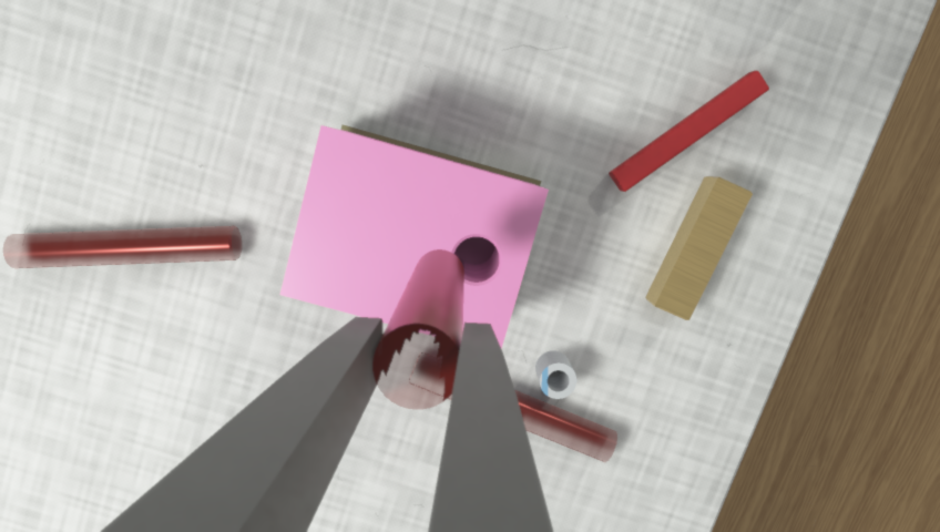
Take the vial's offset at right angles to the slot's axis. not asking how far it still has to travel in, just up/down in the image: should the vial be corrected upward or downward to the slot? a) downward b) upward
a
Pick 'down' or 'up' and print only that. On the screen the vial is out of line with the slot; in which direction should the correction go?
down
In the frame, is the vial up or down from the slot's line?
It's up from the line in the frame.
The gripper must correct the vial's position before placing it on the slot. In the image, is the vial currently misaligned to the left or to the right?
To the left
